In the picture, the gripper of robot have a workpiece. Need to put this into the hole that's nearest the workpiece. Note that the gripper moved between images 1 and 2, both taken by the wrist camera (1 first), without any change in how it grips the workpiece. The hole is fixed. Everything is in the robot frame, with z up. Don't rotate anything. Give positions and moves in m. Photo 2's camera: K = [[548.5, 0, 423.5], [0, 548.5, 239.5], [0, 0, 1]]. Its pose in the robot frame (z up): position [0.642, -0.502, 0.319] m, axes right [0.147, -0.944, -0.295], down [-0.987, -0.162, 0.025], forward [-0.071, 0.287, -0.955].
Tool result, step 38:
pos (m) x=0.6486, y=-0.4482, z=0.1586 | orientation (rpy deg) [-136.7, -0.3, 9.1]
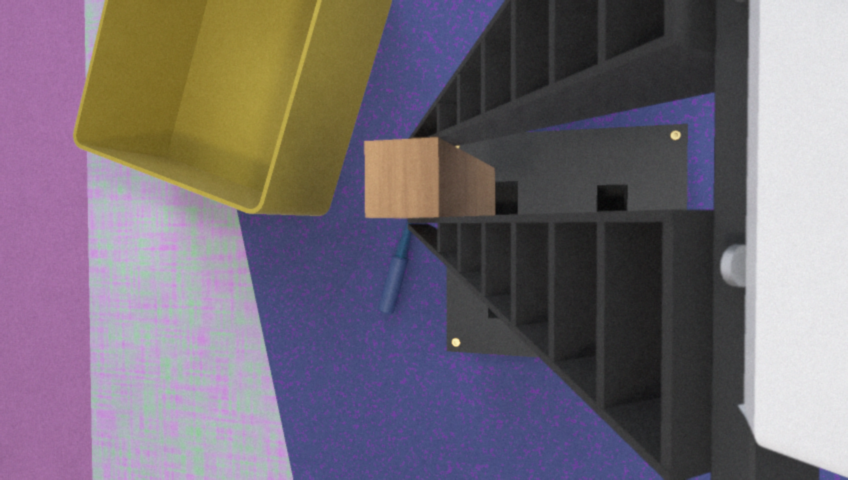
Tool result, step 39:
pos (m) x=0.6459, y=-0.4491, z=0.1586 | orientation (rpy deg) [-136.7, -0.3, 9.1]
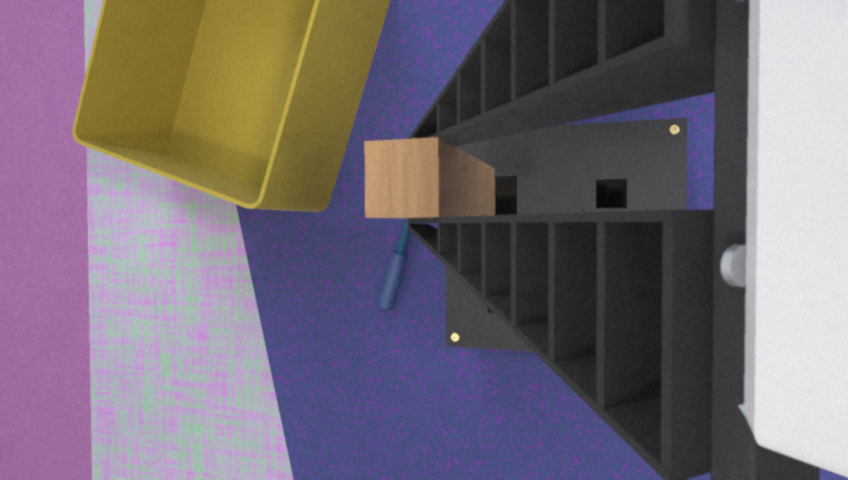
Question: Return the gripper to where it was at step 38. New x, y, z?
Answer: x=0.6486, y=-0.4482, z=0.1586
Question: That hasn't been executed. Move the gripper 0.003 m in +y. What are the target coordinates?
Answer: x=0.6459, y=-0.4461, z=0.1586
